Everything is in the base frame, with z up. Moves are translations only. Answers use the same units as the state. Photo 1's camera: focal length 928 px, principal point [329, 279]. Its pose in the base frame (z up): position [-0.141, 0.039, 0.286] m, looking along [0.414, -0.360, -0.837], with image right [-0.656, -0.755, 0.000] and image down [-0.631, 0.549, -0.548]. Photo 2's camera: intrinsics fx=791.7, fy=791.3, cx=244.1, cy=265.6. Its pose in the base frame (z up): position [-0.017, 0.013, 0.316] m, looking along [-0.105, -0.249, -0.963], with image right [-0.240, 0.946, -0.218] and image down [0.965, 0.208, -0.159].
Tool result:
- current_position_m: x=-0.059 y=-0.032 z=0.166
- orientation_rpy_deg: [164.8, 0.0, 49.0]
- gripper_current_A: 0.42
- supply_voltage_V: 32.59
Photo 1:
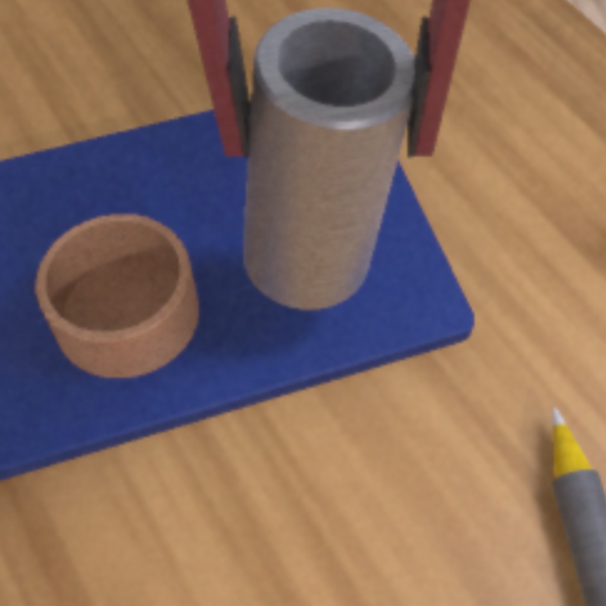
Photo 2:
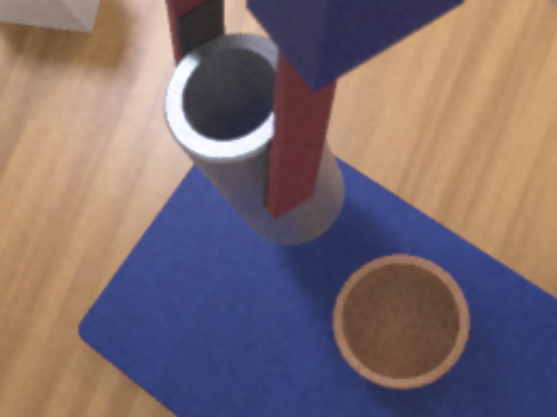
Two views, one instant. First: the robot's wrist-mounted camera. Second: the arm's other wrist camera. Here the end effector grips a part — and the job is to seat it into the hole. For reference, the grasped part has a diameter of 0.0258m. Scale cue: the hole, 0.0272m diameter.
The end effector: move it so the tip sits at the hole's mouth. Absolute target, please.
x=-0.035 y=0.000 z=0.163

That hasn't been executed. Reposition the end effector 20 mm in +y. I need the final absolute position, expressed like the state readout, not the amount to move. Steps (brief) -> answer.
Now at x=-0.059 y=-0.032 z=0.166
Move by x=0.000 y=0.020 z=0.000
x: -0.059 + 0.000 = -0.059
y: -0.032 + 0.020 = -0.012
z: 0.166 + 0.000 = 0.166
Final answer: x=-0.059 y=-0.012 z=0.166
